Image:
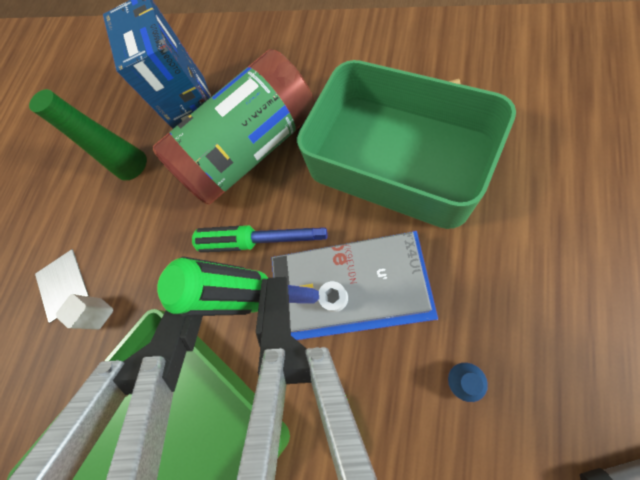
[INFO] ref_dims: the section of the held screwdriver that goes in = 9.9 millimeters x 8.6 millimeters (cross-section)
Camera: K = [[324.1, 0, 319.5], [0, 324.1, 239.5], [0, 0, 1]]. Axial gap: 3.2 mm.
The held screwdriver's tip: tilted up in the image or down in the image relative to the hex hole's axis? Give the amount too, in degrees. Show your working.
Tip at (313, 295)
50 mm back along its center line: (269, 292)
If it were straight, that would be at (293, 281)
The difference has a component of 9.2 px down in the image
At about 1.99 px/mm, that's 9.2 / 1.99 = 4.6 mm
Its back end leans asin(4.6 / 50) = 5° that way, so its tip points up in the image
=> 5° up
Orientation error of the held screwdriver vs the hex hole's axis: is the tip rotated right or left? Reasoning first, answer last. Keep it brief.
Tip at (313, 295)
50 mm back along its center line: (269, 292)
If it were straight, that would be at (293, 281)
The difference has a component of 25.6 px left
At about 1.92 px/mm, that's 25.6 / 1.92 = 13.3 mm
Its back end leans asin(13.3 / 50) = 15° that way, so its tip points right
=> right
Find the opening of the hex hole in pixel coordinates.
(331, 295)
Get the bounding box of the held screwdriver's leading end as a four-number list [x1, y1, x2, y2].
[308, 289, 319, 302]
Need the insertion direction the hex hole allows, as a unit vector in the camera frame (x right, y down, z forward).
[0.18, 0.30, 0.94]
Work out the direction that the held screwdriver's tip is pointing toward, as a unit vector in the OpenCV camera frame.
[0.43, 0.19, 0.88]
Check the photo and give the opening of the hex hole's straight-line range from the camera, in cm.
21.2 cm
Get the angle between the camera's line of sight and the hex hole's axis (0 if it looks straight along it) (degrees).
11
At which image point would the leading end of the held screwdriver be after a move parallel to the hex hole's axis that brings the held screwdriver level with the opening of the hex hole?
(314, 296)
